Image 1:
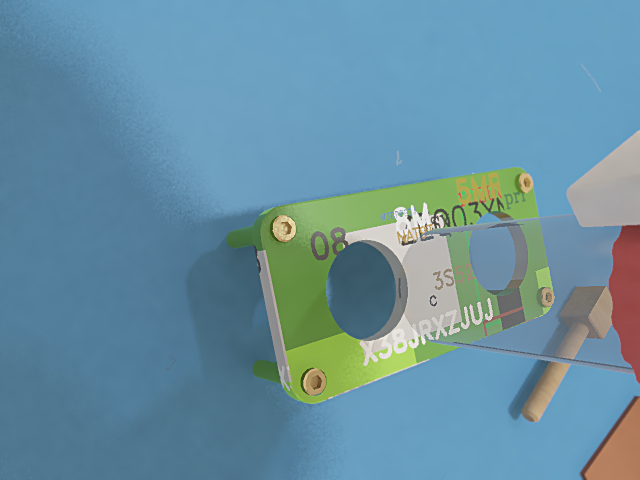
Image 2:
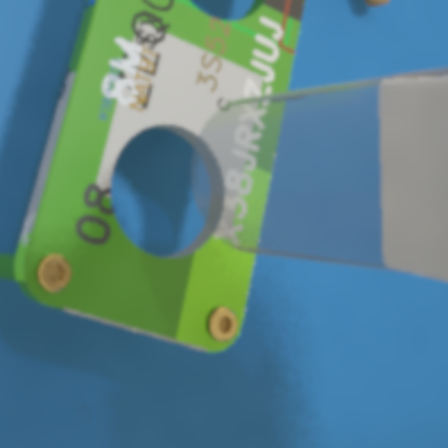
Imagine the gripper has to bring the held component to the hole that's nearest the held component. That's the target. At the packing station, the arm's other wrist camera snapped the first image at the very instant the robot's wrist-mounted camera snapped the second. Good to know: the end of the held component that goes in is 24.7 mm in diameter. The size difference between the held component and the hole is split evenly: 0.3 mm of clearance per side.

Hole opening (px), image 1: [368, 289]
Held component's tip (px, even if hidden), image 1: [441, 285]
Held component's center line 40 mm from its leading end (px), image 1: [616, 289]
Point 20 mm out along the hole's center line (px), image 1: [422, 288]
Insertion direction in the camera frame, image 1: [-0.52, 0.08, 0.85]
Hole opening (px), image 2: [169, 190]
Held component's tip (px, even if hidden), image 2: [251, 174]
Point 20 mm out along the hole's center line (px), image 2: [234, 185]
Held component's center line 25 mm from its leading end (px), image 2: [373, 173]
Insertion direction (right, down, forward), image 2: [-0.41, 0.15, 0.90]
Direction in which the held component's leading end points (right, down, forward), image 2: [-0.42, 0.10, 0.90]
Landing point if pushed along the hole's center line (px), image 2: [169, 182]
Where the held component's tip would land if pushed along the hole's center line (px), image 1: [372, 287]
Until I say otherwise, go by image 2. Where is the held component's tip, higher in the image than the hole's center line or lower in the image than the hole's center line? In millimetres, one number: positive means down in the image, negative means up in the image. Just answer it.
-1.4
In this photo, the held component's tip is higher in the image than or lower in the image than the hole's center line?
Higher
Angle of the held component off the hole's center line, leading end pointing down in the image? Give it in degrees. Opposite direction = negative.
-3
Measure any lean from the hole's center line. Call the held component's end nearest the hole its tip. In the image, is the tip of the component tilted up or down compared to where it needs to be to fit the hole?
up
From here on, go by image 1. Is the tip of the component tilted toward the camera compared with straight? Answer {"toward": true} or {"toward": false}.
{"toward": false}
